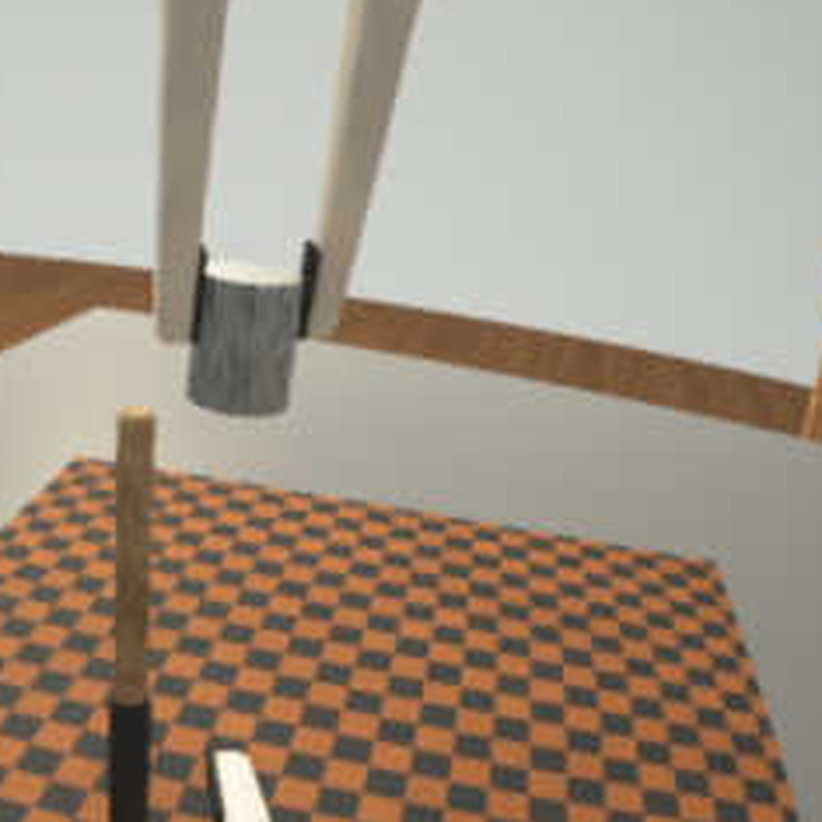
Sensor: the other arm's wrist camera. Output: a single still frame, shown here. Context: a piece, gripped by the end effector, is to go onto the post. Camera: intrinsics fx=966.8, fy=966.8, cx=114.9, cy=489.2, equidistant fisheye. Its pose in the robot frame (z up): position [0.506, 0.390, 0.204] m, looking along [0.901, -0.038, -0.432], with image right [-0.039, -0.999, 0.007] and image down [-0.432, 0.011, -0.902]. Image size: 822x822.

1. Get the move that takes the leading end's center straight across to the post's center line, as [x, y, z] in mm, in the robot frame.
[24.9, 15.6, 0.0]
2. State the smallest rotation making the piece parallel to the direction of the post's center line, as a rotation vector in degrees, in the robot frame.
[-3, -1, 0]
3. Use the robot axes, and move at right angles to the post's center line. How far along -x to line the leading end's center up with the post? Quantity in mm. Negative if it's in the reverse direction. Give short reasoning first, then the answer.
Move right ≈ -18.4 mm, along [-0.12, -0.99, 0.00]
Move to the far side ≈ 22.9 mm, along [0.99, -0.12, 0.00]
x: -18.4 × -0.12 + 22.9 × 0.99 = 24.9 mm
Answer: -24.9
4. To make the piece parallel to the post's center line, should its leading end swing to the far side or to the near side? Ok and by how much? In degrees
far side, 1°
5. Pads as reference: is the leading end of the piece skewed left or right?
left
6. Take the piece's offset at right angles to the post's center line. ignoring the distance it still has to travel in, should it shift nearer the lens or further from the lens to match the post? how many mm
further from the lens, 22.9 mm
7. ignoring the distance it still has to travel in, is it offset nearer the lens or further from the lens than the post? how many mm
nearer the lens, 22.9 mm
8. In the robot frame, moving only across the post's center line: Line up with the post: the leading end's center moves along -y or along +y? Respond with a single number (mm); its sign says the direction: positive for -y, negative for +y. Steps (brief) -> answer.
Move right ≈ -18.4 mm, along [-0.12, -0.99, 0.00]
Move to the far side ≈ 22.9 mm, along [0.99, -0.12, 0.00]
y: -18.4 × -0.99 + 22.9 × -0.12 = 15.5 mm
Answer: -15.5
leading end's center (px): [237, 400]
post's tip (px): [136, 411]
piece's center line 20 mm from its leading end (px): [250, 285]
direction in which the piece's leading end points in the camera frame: [-0.07, 0.91, 0.42]
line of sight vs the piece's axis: 71°
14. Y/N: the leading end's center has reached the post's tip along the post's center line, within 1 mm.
no
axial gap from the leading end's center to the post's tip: 11.6 mm
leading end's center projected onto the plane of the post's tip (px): [233, 462]
